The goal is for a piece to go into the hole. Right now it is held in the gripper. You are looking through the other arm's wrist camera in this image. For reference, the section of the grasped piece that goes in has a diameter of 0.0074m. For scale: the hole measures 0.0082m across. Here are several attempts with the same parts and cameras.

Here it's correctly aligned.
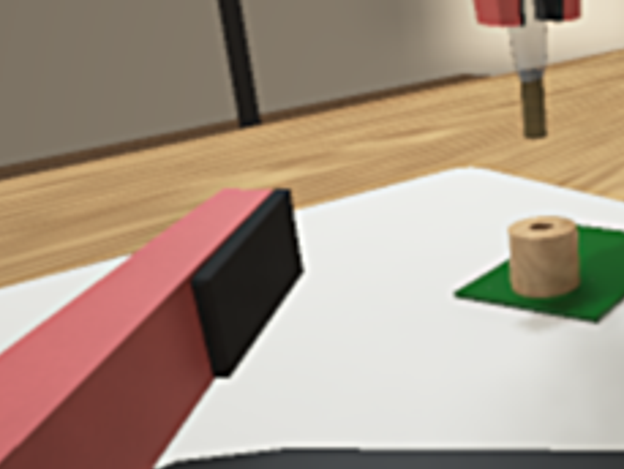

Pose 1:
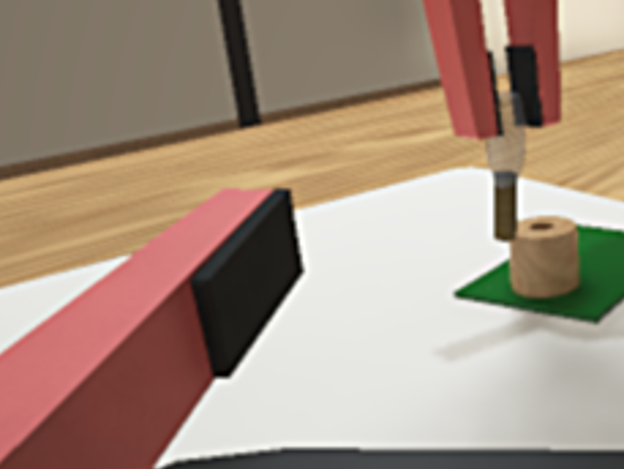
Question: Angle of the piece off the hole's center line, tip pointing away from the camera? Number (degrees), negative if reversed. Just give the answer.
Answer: 6
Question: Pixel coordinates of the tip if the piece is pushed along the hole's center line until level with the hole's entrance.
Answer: (505,239)

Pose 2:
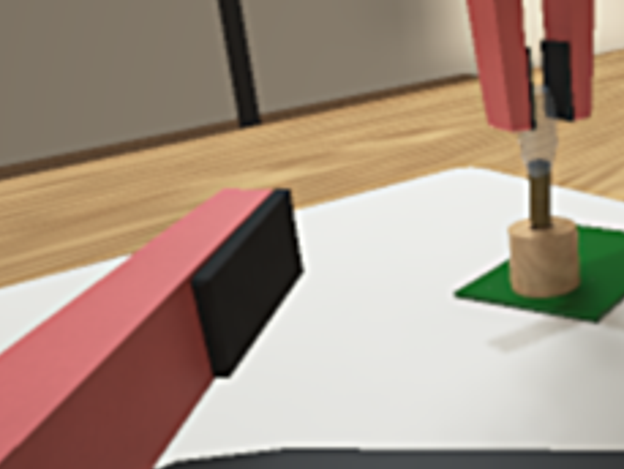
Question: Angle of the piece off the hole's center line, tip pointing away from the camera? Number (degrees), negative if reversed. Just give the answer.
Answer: 12
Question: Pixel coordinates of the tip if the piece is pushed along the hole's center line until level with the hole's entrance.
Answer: (541,226)

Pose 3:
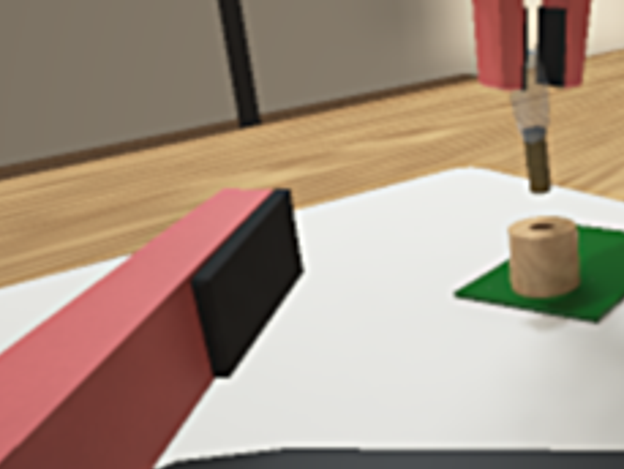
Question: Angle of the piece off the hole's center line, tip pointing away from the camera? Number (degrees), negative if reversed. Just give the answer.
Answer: 7
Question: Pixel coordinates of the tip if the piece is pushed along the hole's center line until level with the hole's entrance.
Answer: (543,222)

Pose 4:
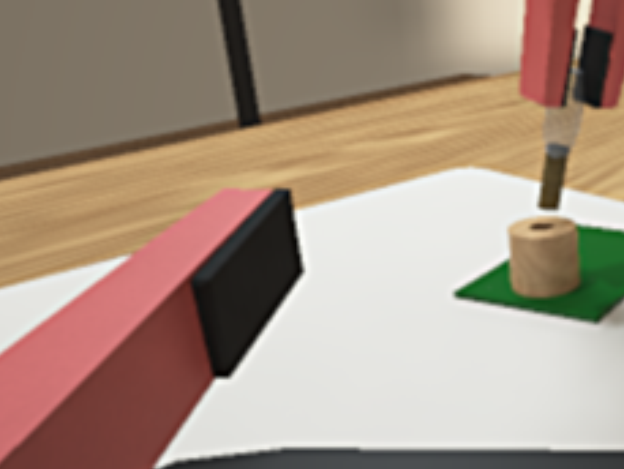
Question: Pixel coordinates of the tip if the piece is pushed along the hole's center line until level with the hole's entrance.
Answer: (549,224)

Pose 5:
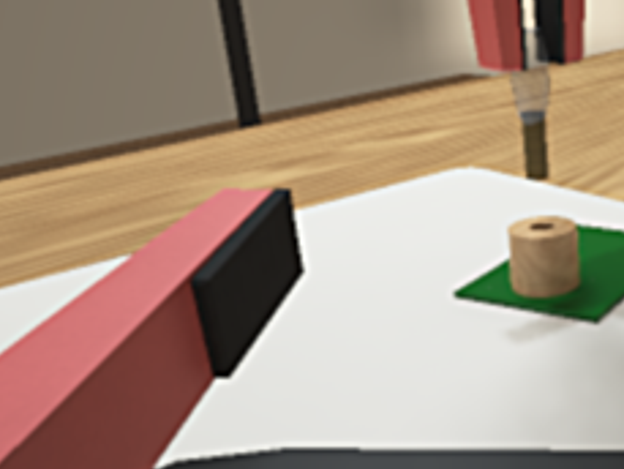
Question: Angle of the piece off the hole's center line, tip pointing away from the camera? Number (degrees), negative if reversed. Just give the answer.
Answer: 0
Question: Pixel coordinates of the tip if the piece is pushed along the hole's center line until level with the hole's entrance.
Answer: (541,230)

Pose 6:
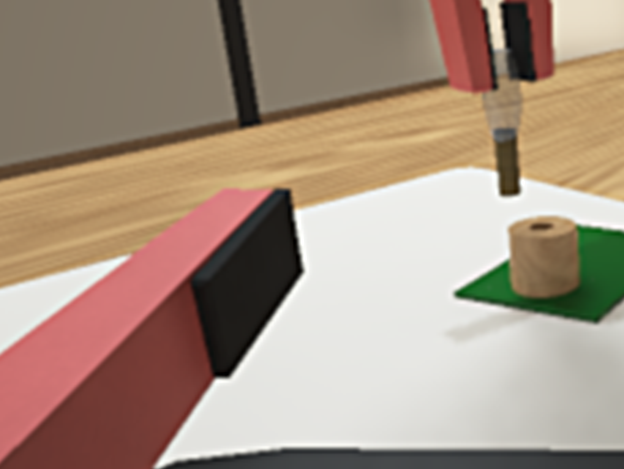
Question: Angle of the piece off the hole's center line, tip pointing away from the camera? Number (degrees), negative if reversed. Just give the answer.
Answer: 0
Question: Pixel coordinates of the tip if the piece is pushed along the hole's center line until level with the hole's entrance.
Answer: (512,228)

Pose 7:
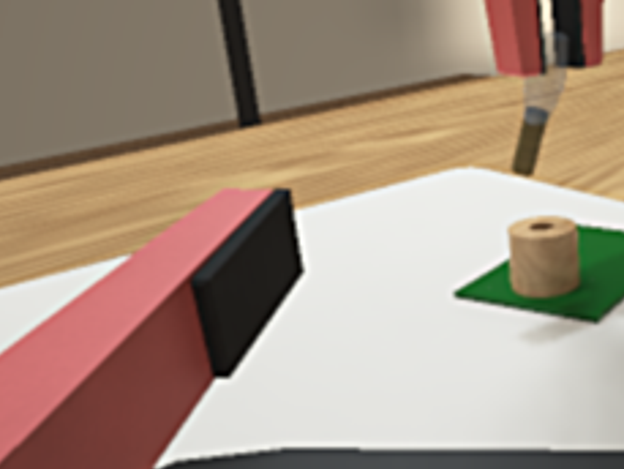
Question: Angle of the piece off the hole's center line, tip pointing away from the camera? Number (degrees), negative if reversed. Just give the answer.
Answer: 13
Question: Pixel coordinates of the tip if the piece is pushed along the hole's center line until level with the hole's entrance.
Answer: (526,227)
